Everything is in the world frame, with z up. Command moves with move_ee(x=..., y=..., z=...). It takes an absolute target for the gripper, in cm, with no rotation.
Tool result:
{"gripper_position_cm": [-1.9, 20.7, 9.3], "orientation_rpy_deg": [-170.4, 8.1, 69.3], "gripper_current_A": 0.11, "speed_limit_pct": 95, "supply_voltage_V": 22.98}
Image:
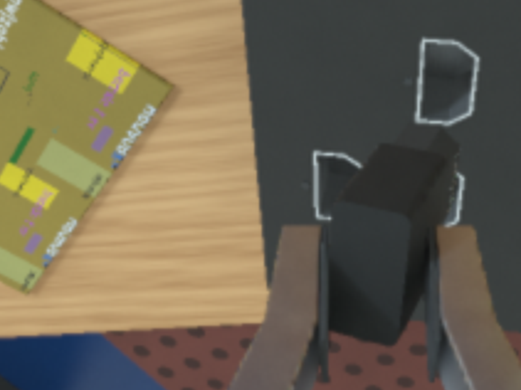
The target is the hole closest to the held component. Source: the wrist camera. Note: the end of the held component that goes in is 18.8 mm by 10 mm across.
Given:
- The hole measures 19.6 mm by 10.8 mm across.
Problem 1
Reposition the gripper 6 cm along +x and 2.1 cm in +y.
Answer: move_ee(x=4.1, y=22.8, z=9.3)
